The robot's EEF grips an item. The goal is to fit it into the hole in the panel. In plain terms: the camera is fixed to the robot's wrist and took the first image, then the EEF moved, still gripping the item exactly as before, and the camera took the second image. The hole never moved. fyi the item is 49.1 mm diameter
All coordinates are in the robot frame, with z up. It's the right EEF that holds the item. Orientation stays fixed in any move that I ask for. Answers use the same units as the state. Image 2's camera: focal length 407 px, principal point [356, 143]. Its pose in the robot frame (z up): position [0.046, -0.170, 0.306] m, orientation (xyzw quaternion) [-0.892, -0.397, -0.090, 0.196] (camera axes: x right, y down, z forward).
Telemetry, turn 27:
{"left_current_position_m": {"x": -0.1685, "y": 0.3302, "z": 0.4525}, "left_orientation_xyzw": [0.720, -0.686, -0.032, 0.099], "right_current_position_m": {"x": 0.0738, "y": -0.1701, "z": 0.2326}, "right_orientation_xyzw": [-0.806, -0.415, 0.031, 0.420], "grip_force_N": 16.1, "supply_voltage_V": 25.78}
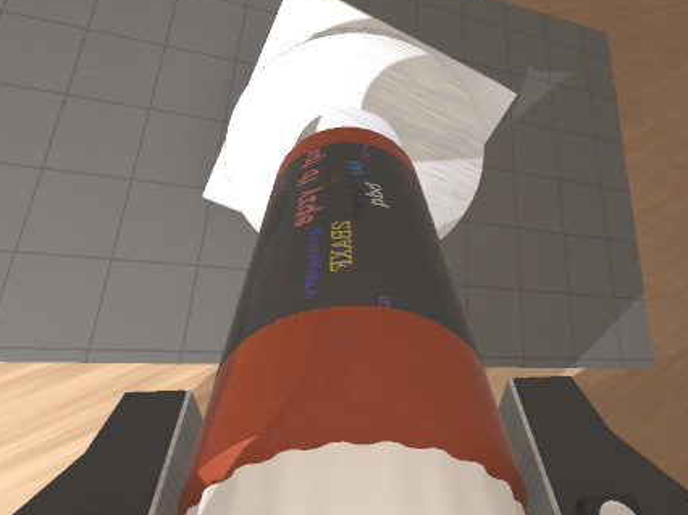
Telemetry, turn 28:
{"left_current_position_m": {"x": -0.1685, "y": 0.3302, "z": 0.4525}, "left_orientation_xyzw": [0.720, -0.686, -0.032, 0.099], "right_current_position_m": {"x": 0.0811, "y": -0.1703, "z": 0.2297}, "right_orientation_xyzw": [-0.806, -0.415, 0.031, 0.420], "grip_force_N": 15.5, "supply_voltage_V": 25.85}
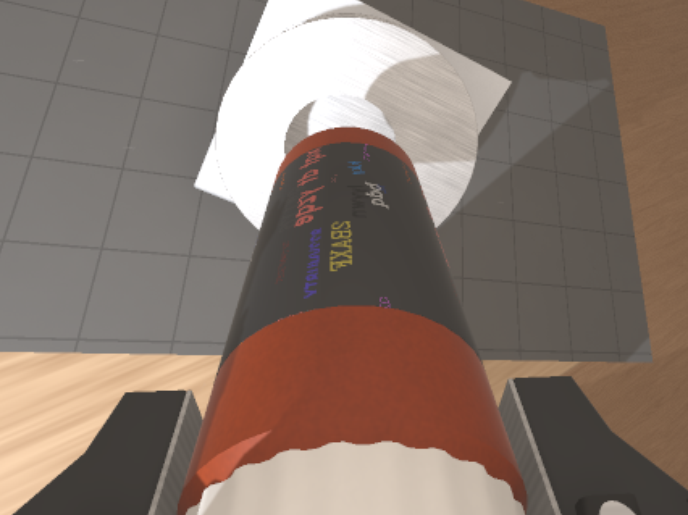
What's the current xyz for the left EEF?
{"x": -0.1685, "y": 0.3302, "z": 0.4525}

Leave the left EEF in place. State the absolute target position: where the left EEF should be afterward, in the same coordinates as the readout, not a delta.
{"x": -0.1685, "y": 0.3302, "z": 0.4525}

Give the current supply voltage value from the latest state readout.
25.85 V
